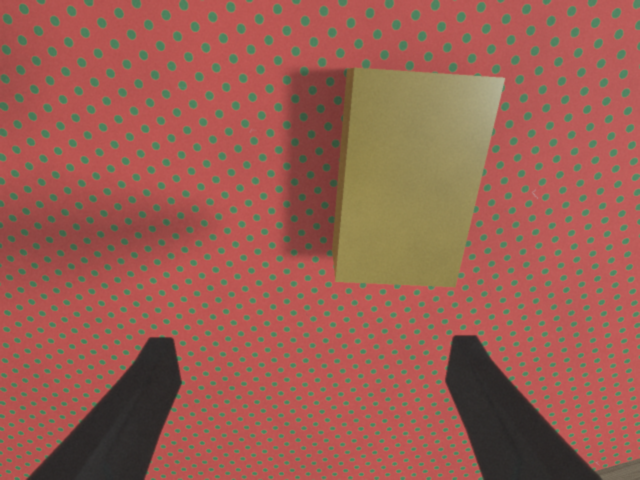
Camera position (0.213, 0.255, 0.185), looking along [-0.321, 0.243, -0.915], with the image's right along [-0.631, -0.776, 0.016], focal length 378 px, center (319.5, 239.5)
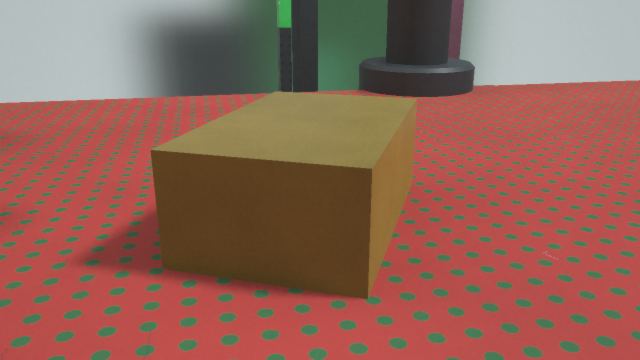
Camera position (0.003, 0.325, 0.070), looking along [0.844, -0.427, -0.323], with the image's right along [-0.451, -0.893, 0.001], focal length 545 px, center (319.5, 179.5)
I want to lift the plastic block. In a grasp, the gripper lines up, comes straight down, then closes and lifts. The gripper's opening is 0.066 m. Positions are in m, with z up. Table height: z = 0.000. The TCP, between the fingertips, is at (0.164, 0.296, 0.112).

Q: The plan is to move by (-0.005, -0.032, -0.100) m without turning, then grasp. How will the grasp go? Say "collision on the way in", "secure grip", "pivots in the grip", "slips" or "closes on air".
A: collision on the way in

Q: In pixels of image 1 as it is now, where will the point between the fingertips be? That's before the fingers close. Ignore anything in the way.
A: (374, 184)

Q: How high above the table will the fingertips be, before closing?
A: 0.012 m
